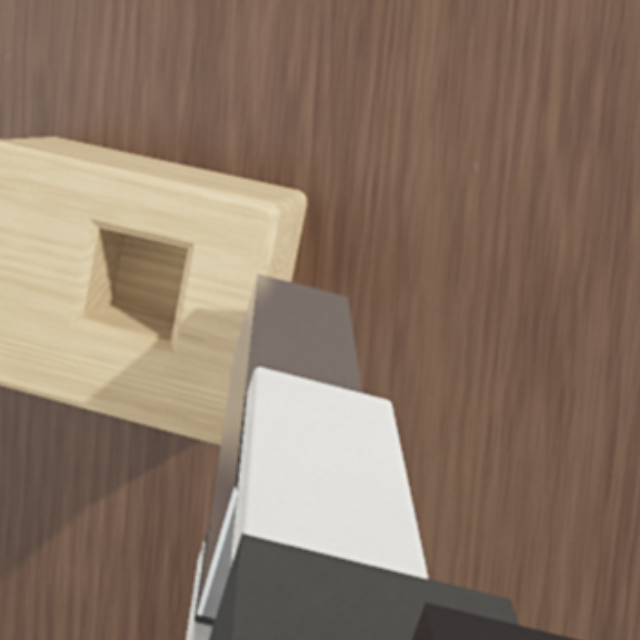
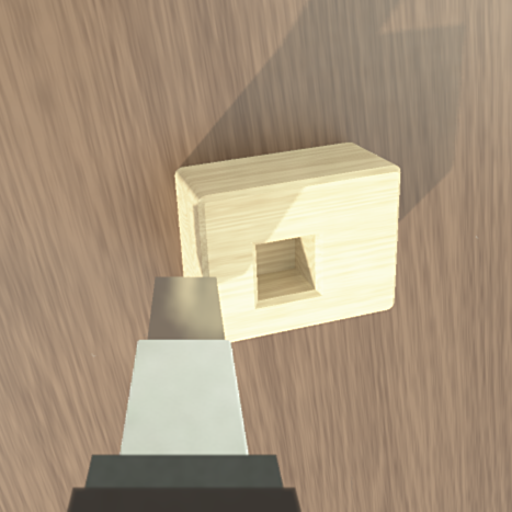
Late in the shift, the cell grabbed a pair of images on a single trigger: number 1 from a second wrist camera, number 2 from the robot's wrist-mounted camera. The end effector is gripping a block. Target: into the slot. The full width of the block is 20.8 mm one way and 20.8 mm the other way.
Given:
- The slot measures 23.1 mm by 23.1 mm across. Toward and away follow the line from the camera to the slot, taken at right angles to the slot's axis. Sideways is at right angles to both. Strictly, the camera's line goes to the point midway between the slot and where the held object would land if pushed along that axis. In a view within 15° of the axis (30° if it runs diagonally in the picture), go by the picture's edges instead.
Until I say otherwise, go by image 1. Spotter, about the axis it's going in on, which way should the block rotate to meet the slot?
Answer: Counterclockwise

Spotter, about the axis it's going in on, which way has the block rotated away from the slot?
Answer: Clockwise

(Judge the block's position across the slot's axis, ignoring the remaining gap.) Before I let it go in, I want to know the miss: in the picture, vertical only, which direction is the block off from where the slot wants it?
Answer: Down

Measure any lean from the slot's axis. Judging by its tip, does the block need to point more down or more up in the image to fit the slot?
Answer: down

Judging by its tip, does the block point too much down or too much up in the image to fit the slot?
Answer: up

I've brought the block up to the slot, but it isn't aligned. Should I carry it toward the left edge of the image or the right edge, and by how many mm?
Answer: The left edge, 40 mm

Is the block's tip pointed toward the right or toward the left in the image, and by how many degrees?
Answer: Toward the left, 11°

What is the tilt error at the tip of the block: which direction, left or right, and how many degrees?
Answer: Left, 11°
